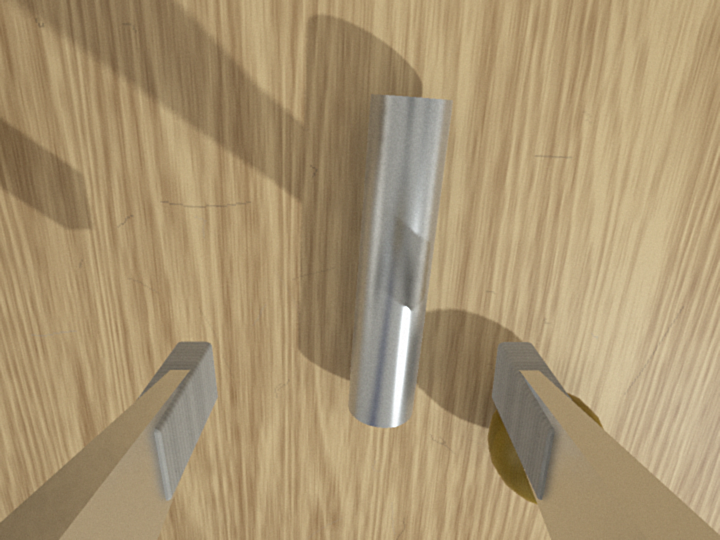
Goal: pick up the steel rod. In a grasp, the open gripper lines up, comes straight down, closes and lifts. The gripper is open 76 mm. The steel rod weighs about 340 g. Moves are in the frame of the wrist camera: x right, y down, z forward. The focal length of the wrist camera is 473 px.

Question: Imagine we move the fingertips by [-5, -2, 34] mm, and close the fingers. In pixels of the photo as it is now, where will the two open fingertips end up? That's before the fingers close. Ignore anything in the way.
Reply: [231, 343] and [451, 344]

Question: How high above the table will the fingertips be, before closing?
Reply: 8 mm

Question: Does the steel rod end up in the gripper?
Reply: Yes

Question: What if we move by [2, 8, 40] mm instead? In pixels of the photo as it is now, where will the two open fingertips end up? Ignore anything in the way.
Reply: [255, 370] and [469, 371]

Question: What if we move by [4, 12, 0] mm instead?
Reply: [228, 416] and [507, 416]

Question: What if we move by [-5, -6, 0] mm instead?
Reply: [196, 346] and [475, 347]

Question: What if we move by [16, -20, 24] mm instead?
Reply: [289, 291] and [524, 292]

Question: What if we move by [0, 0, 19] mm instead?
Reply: [233, 356] and [477, 356]

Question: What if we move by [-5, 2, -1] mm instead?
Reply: [195, 378] and [475, 378]

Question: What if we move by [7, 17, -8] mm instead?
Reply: [232, 445] and [530, 444]
